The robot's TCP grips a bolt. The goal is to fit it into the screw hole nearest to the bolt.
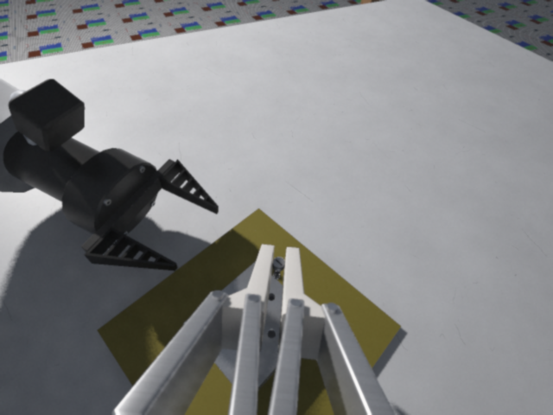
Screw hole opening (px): (271, 296)
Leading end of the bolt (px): (276, 276)
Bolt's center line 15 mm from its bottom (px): (278, 265)
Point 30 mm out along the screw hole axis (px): (272, 279)
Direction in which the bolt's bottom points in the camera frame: [-0.08, 0.60, 0.80]
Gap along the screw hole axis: 34.3 mm
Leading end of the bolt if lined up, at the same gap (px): (272, 276)
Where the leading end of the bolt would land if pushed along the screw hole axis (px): (274, 296)
